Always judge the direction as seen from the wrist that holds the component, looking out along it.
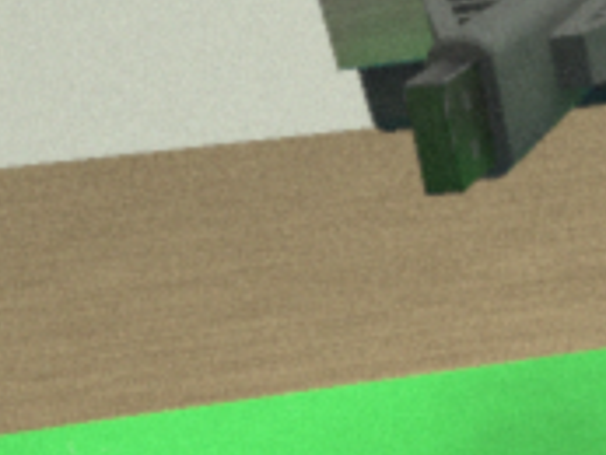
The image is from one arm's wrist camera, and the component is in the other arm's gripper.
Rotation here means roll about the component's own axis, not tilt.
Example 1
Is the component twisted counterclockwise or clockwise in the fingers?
counterclockwise
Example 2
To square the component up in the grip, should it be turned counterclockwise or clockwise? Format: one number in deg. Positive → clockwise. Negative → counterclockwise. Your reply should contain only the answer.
4
